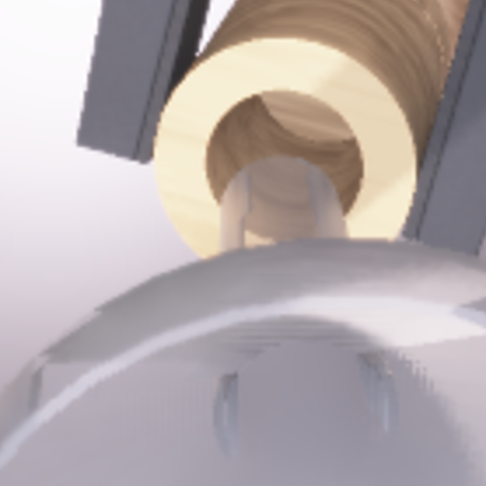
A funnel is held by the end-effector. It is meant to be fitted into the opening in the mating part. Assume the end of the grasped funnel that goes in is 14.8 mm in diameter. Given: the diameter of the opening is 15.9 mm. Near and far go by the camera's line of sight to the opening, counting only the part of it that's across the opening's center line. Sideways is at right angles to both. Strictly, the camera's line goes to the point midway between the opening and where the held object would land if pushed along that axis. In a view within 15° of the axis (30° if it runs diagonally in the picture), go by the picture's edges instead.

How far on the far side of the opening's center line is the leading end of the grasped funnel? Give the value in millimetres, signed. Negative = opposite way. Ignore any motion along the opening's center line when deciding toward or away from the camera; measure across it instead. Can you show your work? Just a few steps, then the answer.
Tip at (280, 212), opening at (283, 166)
Gap along the axis ≈ 3.3 mm
Pushed straight in, it lands at (284, 202)
Its miss has a component of 31.8 px away from the camera
Scale that way ≈ 9.45 px/mm
Offset = 31.8 / 9.45 = 3.4 mm
Final answer: 3.4

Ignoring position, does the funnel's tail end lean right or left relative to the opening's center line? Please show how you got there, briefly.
Tip at (280, 212)
50 mm back along its center line: (307, 426)
If it were straight, that would be at (190, 417)
The difference has a component of 109.9 px right
At about 12.66 px/mm, that's 109.9 / 12.66 = 8.7 mm
Its tail end leans asin(8.7 / 50) = 10° that way, so its tip points left
Final answer: Right

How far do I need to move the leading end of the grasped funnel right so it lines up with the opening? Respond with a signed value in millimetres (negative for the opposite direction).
-1.5

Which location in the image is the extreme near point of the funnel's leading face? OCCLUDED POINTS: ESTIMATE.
(303, 159)

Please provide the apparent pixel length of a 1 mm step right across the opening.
10.1

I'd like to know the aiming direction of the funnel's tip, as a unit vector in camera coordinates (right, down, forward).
[0.00, -0.37, 0.93]

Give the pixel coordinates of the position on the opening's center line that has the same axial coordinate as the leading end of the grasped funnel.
(279, 176)
